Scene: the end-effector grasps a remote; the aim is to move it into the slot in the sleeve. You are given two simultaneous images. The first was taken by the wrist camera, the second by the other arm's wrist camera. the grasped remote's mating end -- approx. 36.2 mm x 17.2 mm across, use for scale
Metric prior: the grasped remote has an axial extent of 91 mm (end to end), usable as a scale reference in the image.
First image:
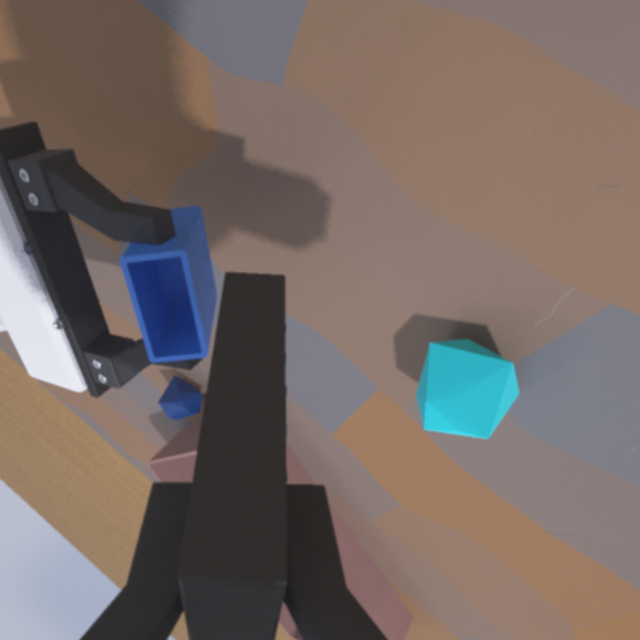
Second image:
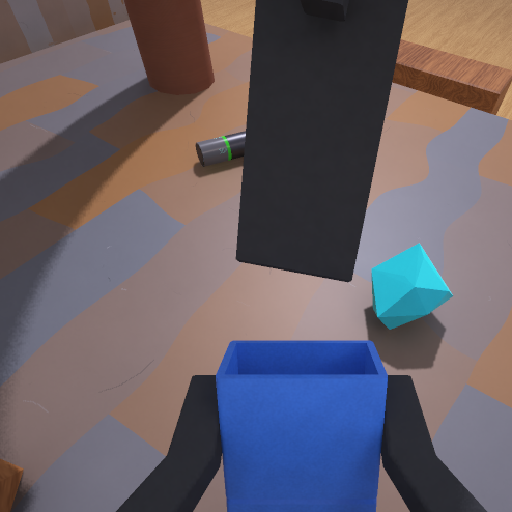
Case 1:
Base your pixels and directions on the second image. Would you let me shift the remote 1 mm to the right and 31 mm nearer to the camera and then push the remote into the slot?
No. Swing the remote's rear end 8° to the left and 3° further from the camera, pivoting on its tip. Twist it 9° anticlockwise, as seen from its rear end. Then make that move, and push it straight in.
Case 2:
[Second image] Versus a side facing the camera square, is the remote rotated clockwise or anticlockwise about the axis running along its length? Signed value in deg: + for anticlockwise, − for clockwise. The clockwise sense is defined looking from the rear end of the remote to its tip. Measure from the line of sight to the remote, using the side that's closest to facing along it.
-8
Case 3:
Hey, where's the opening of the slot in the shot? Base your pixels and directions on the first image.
(166, 310)
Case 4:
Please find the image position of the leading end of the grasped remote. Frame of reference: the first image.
(253, 322)
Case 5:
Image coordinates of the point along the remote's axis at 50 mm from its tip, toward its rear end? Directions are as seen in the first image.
(244, 448)
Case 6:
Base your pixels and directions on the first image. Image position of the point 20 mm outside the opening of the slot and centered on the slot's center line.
(156, 340)
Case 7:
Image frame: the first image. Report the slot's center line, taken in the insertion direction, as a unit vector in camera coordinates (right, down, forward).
[0.02, -0.61, 0.80]
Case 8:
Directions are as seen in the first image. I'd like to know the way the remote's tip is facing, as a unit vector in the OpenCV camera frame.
[0.05, -0.71, 0.70]
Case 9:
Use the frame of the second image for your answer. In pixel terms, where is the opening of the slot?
(301, 357)
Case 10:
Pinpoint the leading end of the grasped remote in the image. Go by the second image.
(297, 265)
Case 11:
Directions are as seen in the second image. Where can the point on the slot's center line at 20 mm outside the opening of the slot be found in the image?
(301, 284)
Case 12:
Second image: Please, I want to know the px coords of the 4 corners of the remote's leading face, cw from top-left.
(239, 262), (253, 251), (350, 269), (348, 282)
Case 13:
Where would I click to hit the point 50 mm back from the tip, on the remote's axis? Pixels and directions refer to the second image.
(322, 91)
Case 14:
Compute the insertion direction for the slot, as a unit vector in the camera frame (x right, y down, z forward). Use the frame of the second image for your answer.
[0.00, 0.94, 0.34]
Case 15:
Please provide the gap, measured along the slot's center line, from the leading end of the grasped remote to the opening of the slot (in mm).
18 mm
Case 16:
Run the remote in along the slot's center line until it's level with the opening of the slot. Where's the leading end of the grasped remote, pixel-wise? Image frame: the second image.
(297, 316)
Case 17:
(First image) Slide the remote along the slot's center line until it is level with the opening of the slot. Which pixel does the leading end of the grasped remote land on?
(253, 297)
